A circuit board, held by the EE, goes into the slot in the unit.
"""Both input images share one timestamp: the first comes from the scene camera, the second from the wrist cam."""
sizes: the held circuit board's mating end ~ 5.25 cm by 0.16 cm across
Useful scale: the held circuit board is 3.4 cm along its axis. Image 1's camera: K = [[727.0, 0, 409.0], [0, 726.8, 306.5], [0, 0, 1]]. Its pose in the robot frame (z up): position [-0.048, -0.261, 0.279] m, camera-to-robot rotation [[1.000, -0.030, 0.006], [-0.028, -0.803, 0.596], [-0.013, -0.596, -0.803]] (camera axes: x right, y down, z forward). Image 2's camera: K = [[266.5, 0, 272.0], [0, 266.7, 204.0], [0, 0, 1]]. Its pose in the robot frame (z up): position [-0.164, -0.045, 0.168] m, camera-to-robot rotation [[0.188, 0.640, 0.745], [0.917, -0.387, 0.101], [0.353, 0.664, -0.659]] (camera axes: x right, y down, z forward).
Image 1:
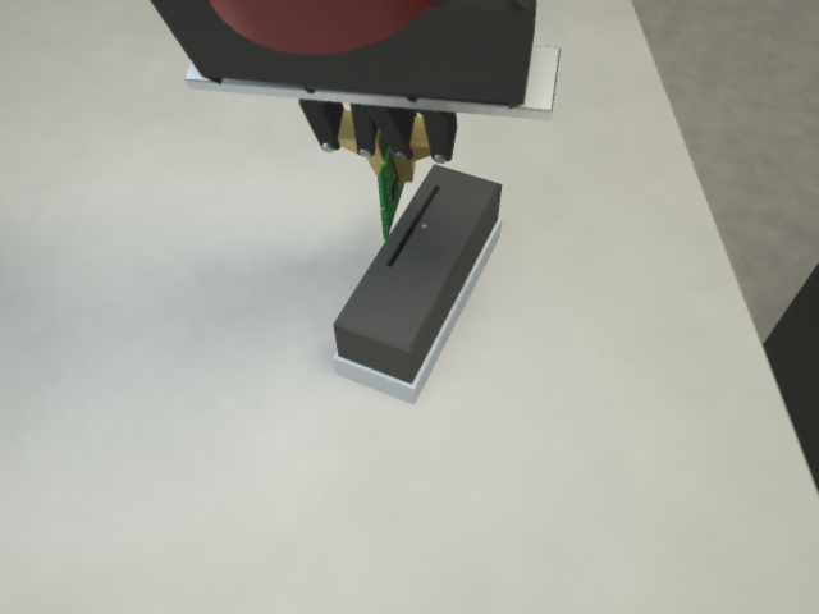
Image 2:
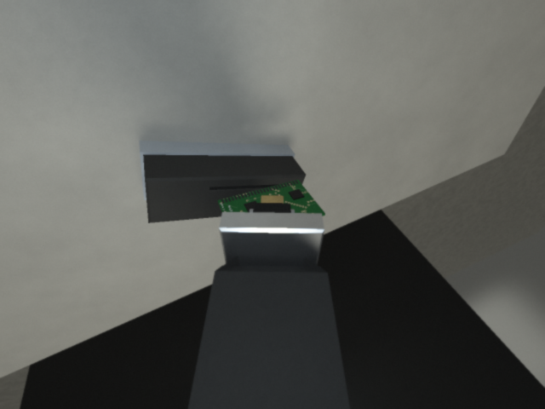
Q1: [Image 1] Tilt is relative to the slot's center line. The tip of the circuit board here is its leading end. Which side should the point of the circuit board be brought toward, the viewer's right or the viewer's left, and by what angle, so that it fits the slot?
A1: The viewer's left, 1.6°
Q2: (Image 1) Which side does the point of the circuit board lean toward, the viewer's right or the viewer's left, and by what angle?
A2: The viewer's right, 1.6°
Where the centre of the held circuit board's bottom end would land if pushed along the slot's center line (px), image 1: x=399, y=218
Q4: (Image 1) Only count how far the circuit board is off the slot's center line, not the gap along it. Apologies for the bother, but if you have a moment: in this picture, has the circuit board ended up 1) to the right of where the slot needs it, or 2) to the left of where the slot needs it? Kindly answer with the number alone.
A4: 2
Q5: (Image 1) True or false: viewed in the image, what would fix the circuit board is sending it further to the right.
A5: True
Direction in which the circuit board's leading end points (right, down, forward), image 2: [-0.39, -0.63, 0.67]
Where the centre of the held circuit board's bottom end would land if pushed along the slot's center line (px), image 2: x=253, y=177
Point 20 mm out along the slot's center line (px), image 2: x=260, y=207
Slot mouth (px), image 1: x=415, y=223
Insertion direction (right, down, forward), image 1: [0.01, 0.60, 0.80]
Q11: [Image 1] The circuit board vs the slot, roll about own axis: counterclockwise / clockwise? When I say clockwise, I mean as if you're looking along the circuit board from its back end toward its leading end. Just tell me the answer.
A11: Counterclockwise
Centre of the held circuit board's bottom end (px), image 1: x=398, y=197
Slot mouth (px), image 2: x=250, y=187
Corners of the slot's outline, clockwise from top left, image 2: x=210, y=187, x=286, y=184, x=285, y=187, x=210, y=190
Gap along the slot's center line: 13 mm
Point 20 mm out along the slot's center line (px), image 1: x=414, y=191
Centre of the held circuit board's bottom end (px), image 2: x=259, y=190
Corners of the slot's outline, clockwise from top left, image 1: x=436, y=184, x=440, y=186, x=392, y=266, x=387, y=264
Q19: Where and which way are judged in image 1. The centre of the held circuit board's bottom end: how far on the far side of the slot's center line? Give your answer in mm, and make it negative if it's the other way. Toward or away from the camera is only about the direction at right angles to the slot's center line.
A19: 4
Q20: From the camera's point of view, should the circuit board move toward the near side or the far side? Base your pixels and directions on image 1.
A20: Toward the near side.
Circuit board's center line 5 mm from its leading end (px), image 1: x=398, y=189
